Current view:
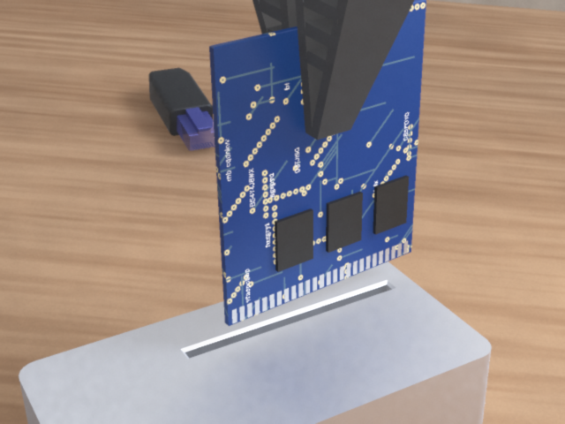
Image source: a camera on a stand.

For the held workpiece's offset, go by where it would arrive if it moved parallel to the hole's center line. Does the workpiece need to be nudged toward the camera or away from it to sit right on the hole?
Toward it

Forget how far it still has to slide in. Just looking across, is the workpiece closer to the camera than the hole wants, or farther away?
farther away

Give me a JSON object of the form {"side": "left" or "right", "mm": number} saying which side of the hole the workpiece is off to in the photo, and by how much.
{"side": "right", "mm": 7.1}

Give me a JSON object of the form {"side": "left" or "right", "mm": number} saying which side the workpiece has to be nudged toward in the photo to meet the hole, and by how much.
{"side": "left", "mm": 7.1}

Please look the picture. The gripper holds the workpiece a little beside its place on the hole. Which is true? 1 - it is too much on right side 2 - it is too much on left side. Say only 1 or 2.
1

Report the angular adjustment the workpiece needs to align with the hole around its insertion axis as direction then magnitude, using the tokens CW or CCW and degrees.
CW 6
